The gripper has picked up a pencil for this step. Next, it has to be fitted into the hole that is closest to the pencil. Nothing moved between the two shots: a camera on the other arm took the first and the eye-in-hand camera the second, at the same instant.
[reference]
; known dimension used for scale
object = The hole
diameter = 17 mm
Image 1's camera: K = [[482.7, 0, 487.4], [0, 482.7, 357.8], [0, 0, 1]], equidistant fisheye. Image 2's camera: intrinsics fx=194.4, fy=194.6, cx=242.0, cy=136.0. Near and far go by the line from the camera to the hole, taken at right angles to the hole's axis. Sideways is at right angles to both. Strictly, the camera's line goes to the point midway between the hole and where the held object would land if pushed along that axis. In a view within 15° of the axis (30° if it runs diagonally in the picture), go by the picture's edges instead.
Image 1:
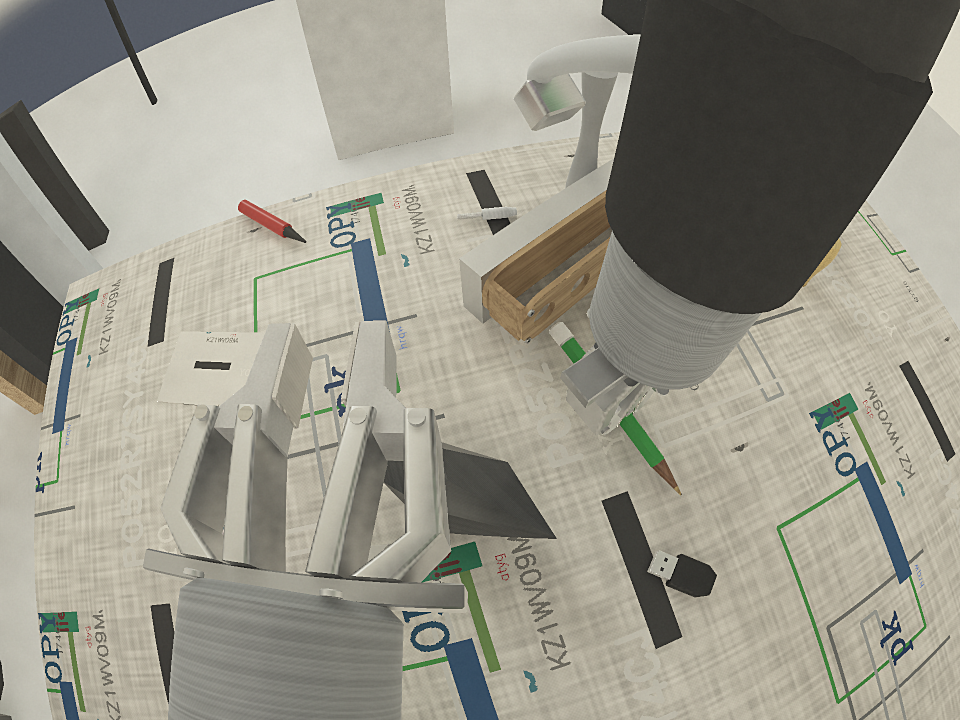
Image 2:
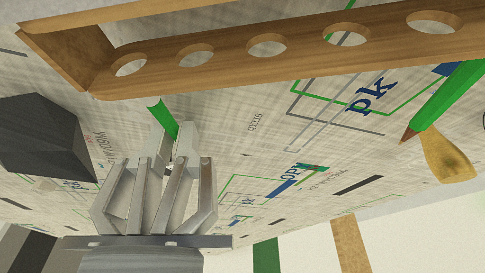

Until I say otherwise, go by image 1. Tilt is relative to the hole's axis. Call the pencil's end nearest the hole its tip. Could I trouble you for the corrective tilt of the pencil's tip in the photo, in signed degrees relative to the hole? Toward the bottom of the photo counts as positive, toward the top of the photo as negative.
+11°
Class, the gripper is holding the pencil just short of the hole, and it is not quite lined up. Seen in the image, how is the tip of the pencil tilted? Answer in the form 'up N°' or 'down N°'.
up 11°
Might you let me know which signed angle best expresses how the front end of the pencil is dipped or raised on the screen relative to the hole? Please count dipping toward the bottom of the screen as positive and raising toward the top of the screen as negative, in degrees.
-11°
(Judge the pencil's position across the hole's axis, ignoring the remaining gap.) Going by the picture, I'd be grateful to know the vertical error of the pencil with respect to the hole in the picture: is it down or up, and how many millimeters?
Down, 1.2 mm
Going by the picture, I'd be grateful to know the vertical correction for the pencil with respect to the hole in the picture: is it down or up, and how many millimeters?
Up, 1.2 mm
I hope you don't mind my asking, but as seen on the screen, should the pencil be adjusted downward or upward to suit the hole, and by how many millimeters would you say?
Upward, 1.2 mm
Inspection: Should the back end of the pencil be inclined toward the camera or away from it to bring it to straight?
The back end should be inclined 5° toward the camera.
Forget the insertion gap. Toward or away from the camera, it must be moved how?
Away from the camera
